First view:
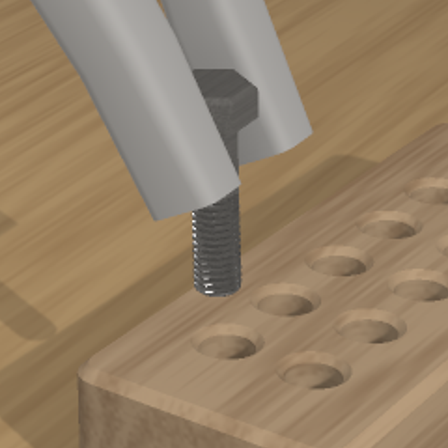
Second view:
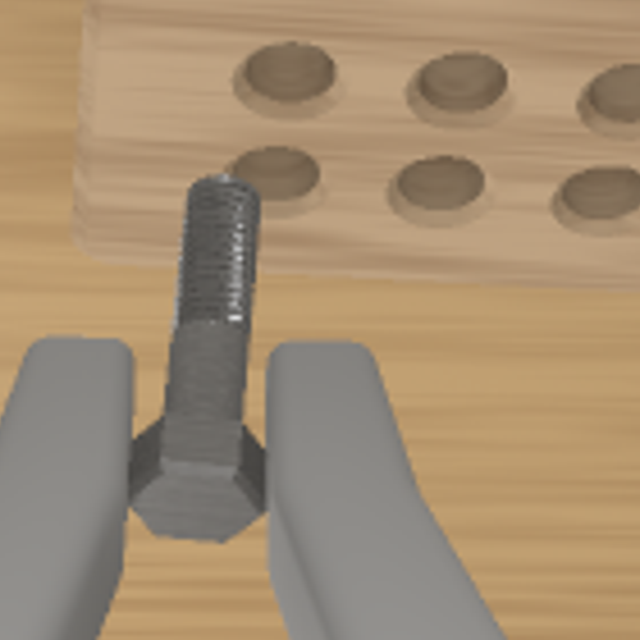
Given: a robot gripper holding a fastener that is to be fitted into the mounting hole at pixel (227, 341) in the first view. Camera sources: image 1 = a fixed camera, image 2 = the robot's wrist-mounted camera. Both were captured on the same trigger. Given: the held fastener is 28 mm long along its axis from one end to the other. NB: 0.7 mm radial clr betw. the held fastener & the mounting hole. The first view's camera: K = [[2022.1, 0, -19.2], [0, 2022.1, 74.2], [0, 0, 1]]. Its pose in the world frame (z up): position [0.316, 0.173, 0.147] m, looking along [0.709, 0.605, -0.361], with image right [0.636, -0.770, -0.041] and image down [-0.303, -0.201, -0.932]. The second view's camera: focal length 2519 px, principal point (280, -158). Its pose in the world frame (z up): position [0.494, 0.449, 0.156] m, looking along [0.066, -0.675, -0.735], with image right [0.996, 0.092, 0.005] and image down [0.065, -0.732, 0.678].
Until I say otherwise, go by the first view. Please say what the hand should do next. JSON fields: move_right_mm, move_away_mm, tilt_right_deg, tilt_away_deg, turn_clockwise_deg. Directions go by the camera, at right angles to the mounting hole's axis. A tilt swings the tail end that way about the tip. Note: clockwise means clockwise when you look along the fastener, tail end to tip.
{"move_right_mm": 1.2, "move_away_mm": 5.3, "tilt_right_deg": 1, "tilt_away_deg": 3, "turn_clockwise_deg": 0}

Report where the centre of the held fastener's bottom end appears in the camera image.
(217, 285)

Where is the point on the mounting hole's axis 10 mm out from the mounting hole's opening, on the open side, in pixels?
(227, 271)

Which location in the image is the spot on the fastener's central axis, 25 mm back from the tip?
(212, 103)

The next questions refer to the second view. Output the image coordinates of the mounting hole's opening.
(290, 82)

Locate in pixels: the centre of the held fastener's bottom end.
(224, 197)

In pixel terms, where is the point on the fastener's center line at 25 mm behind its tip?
(197, 475)

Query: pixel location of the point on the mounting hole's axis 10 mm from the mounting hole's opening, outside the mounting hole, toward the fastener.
(291, 178)

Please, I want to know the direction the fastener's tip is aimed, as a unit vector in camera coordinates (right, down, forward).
[0.06, -0.68, 0.73]

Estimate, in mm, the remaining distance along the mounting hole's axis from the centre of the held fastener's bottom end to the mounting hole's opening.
11 mm

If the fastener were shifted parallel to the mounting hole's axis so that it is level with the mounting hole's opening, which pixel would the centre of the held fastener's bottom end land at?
(225, 94)

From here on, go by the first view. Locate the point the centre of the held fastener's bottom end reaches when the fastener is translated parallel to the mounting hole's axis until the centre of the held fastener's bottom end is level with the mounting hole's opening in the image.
(217, 361)

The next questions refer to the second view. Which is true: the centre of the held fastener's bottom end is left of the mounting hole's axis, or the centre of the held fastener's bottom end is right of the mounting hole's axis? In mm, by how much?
left, 5 mm

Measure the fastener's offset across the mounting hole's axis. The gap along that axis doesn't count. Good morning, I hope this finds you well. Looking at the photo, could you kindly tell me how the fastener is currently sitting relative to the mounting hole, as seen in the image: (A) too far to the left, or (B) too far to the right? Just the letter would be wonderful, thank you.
A
